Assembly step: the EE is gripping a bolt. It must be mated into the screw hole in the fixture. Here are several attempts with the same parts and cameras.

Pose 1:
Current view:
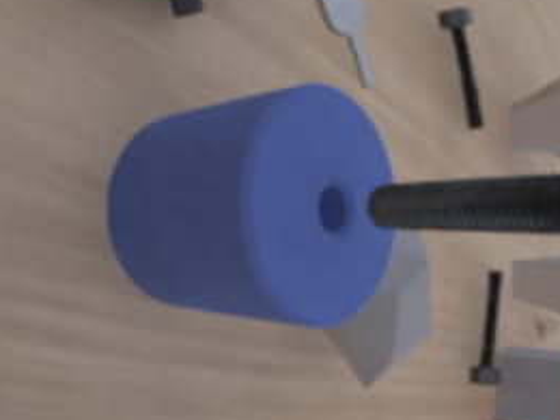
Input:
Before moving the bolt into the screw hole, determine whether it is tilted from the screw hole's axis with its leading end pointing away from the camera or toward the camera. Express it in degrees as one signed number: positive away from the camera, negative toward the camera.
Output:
17.8
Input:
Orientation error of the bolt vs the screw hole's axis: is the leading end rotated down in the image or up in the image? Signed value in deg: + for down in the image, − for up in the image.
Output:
-0.4
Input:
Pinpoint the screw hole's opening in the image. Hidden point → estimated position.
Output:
(337, 209)
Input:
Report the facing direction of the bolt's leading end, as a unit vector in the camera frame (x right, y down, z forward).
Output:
[-0.48, -0.02, 0.88]

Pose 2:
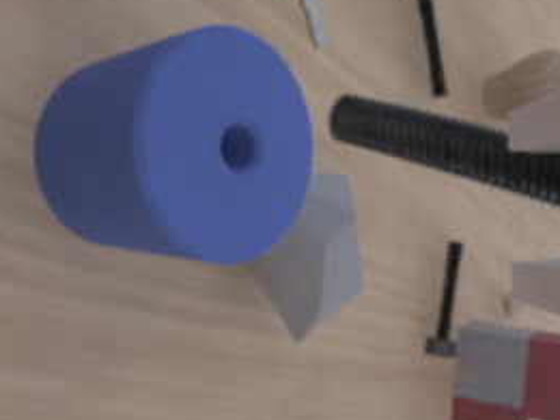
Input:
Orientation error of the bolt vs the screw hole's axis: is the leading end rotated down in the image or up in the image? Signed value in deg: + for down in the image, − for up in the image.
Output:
-14.8
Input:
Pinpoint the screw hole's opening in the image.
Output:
(242, 147)
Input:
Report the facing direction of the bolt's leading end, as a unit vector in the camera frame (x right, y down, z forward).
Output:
[-0.71, -0.31, 0.64]

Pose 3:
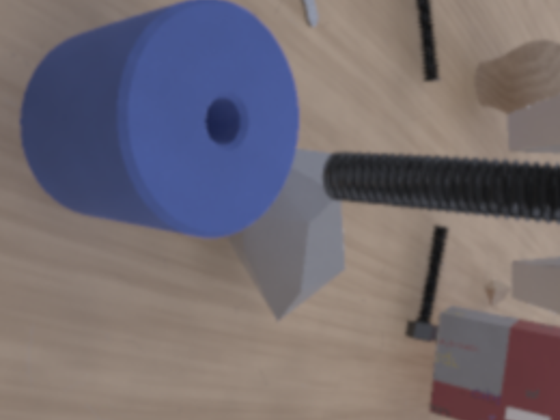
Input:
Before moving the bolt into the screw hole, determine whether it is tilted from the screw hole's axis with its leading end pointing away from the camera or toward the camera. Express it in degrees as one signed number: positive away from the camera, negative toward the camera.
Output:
0.0
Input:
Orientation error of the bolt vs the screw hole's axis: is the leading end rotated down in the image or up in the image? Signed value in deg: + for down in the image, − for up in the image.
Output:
0.0
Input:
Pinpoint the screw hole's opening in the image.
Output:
(227, 121)
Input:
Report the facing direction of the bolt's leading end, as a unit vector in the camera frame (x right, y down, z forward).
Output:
[-0.74, -0.11, 0.67]

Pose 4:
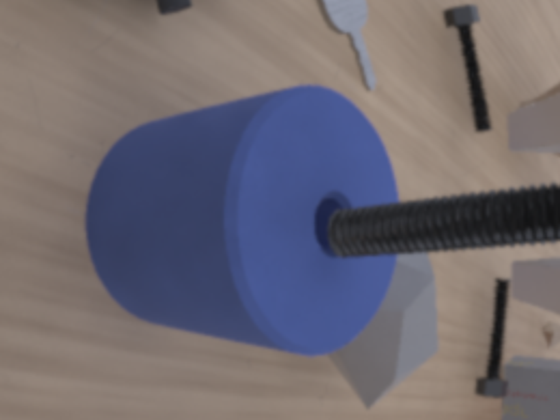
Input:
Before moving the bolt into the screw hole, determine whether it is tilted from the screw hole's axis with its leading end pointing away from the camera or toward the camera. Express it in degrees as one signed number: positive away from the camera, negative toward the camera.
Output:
0.4
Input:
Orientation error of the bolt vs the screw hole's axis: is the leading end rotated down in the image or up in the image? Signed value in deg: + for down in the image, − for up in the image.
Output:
4.5
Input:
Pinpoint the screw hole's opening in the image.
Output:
(335, 224)
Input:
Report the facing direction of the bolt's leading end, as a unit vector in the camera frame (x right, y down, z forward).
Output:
[-0.71, 0.08, 0.70]

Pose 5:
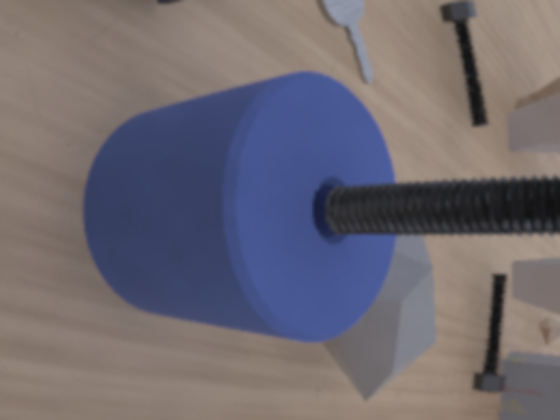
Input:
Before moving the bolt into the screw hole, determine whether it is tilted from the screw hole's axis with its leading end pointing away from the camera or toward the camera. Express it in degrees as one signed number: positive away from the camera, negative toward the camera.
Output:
0.0
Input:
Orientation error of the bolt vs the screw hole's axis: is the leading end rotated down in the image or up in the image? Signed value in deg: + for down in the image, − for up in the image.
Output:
0.0
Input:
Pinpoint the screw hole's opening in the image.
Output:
(333, 210)
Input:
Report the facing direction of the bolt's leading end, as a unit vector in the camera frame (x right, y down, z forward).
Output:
[-0.72, 0.00, 0.69]

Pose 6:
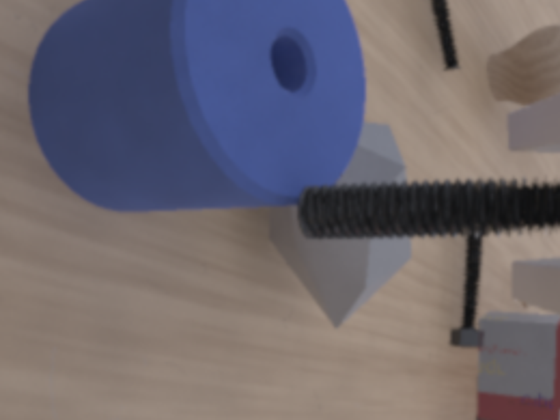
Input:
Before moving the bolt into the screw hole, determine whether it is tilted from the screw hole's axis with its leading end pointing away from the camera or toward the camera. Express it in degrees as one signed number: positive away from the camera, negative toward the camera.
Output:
-12.3
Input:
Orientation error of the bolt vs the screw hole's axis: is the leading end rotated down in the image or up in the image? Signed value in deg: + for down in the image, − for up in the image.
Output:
-1.8
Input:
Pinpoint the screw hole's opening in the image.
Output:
(294, 62)
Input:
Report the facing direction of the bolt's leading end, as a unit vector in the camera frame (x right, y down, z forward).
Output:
[-0.88, 0.02, 0.48]
